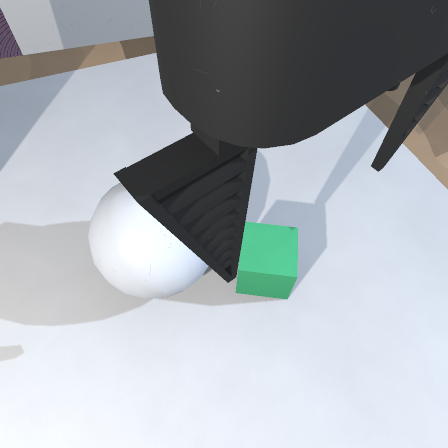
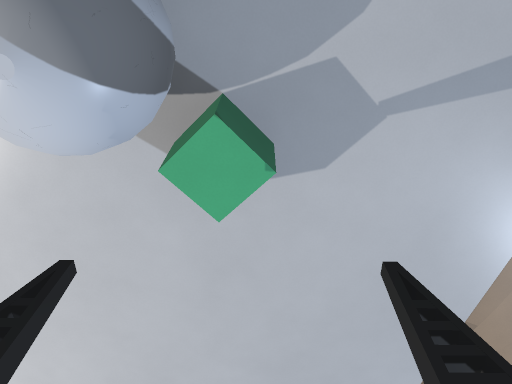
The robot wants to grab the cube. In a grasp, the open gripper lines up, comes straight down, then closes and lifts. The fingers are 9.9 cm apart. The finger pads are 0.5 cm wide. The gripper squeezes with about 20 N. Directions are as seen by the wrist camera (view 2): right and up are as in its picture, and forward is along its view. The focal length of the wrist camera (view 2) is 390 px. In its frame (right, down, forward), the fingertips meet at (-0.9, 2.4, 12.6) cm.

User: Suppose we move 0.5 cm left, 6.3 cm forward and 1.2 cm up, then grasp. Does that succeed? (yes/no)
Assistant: no

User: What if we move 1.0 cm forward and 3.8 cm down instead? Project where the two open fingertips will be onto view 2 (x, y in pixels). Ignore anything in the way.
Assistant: (88, 369) and (372, 372)

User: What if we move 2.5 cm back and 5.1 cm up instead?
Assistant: (31, 87) and (412, 87)

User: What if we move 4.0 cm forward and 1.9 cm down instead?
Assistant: (119, 293) and (350, 294)

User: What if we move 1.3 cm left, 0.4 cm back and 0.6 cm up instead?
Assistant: (28, 251) and (344, 252)

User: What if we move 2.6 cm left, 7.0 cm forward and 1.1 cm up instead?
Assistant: (89, 218) and (285, 219)

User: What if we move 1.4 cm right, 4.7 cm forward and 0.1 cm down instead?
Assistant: (155, 248) and (379, 249)

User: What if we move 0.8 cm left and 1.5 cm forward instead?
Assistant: (71, 258) and (344, 259)

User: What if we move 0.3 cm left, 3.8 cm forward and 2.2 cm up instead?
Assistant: (108, 197) and (344, 198)
